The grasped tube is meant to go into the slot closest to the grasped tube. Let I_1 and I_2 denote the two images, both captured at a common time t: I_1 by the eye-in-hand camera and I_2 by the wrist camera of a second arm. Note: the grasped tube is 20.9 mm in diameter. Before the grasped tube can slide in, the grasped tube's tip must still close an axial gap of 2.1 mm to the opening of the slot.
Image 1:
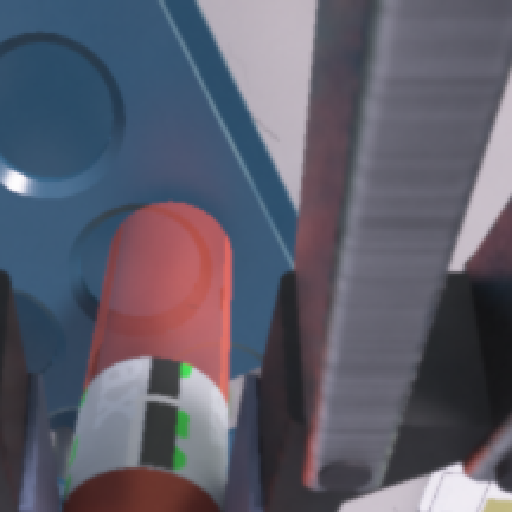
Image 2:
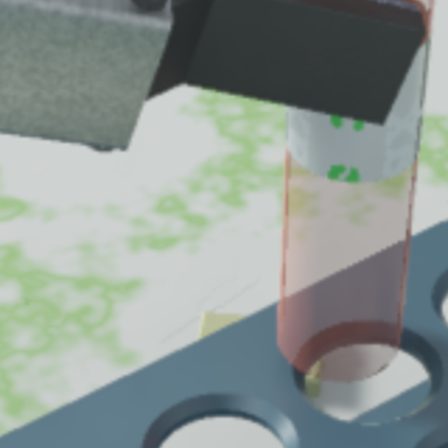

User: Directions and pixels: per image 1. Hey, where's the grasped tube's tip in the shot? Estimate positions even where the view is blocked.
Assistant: (170, 256)
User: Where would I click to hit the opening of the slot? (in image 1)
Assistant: (139, 273)
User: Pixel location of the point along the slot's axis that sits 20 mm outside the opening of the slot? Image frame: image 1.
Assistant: (135, 334)
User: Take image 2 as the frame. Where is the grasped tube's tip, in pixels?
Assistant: (338, 342)
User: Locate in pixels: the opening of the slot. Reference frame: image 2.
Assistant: (368, 370)
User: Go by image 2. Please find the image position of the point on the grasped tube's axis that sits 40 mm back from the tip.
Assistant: (351, 160)
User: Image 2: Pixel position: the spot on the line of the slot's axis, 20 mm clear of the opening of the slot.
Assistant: (370, 281)
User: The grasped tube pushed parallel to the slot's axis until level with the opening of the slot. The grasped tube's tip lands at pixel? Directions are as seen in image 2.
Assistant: (338, 351)
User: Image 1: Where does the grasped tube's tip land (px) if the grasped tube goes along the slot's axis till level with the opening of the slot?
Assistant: (170, 251)
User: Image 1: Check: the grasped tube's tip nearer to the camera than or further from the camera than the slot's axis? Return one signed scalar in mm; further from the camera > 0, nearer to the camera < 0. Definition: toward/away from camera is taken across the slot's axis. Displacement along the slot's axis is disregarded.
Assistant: -4.5
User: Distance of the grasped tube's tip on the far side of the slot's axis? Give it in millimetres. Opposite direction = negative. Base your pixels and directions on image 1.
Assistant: -4.5
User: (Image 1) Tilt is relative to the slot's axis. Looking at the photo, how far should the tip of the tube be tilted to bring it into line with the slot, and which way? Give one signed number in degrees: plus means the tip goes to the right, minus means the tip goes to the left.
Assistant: -2°
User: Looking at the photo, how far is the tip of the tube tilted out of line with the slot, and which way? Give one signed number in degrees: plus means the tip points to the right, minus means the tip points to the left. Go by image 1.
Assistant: 2°
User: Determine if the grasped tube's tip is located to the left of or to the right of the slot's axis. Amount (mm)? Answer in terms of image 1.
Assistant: right, 5.3 mm
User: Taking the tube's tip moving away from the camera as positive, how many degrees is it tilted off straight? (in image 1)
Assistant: -2°
